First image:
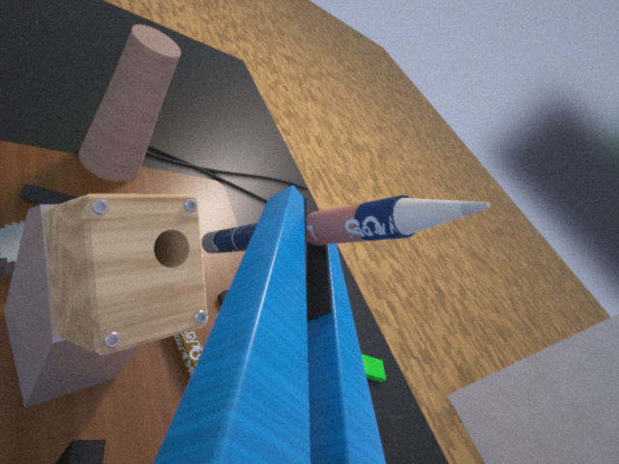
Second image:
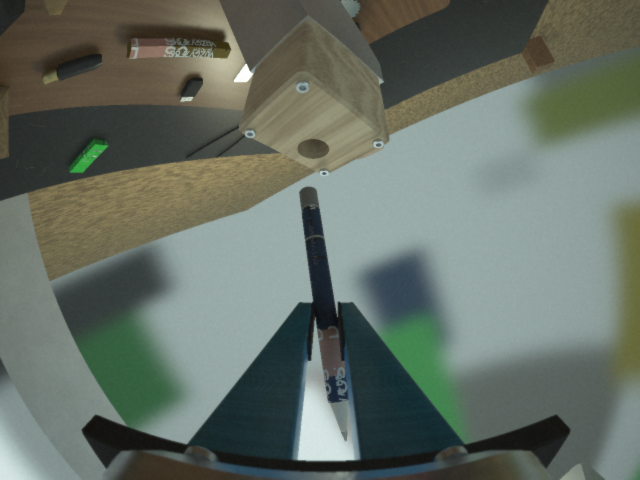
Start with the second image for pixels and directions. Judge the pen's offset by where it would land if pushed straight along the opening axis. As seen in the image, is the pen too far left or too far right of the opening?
Too far left

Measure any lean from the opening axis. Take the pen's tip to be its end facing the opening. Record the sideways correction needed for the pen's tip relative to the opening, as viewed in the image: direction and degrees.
Right, 8°

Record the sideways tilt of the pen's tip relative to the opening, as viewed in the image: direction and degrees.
Left, 8°

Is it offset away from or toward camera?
Away

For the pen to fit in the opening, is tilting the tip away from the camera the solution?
No

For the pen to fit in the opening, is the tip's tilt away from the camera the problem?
Yes

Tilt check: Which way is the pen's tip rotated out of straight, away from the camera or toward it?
The tip is rotated 6° away from the camera.
